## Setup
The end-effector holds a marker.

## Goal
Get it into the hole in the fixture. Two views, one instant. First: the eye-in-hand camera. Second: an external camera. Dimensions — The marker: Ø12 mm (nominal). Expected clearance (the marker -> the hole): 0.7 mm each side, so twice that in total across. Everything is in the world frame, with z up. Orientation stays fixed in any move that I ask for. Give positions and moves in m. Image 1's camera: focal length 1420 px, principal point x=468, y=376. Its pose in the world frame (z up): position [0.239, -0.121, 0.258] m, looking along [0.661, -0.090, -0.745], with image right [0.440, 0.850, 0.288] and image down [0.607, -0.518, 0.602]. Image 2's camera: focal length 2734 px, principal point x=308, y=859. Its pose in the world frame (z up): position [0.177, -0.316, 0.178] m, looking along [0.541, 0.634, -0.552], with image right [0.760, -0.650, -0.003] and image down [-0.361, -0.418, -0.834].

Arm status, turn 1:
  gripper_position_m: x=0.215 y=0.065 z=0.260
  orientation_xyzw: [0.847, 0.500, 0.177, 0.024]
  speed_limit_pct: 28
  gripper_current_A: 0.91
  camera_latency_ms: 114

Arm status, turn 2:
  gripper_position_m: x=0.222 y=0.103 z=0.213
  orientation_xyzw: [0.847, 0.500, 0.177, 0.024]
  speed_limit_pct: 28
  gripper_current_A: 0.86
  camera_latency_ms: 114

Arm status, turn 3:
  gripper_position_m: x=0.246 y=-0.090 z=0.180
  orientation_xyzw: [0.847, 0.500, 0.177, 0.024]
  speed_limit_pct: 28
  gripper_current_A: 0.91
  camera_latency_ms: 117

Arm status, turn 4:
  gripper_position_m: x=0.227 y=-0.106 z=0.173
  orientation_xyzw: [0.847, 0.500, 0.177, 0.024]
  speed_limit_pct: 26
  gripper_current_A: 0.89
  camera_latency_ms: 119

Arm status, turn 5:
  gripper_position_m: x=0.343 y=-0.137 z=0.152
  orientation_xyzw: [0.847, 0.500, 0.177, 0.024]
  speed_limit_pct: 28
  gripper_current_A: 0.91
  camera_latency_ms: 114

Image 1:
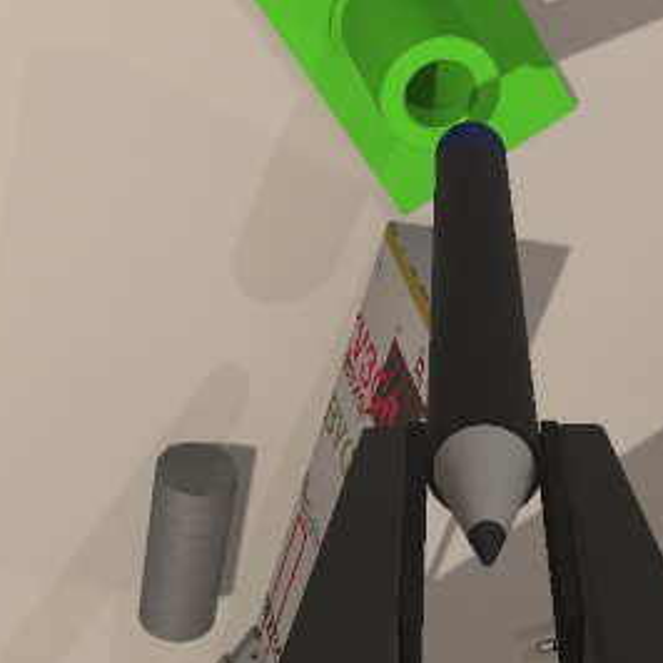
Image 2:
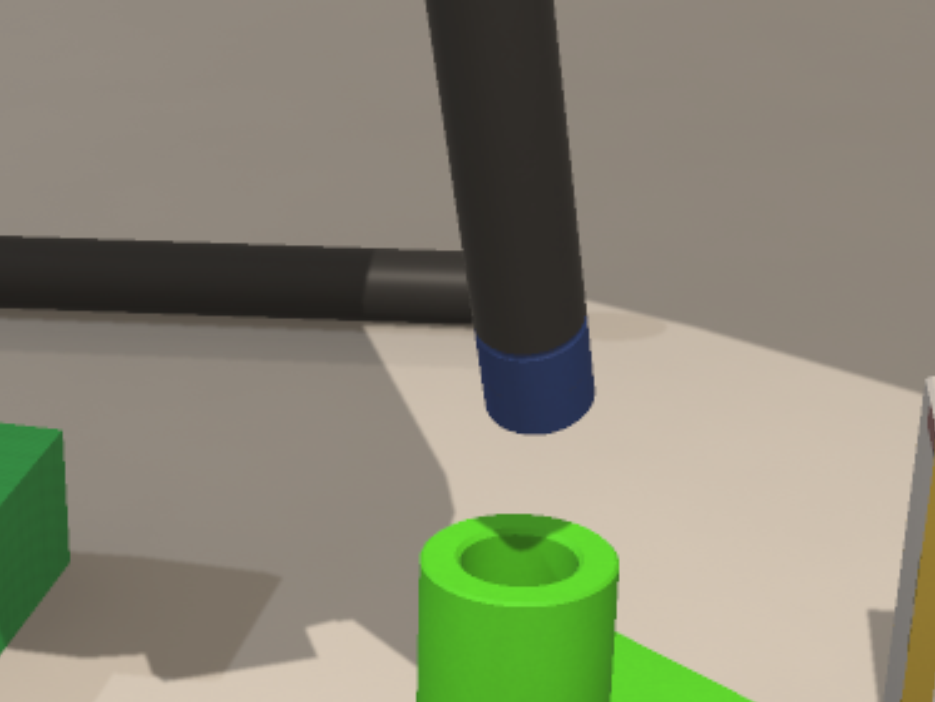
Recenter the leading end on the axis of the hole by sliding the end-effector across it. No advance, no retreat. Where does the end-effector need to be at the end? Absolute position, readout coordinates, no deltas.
x=0.342 y=-0.136 z=0.152
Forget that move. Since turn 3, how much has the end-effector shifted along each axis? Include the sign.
x=0.097 y=-0.047 z=-0.028
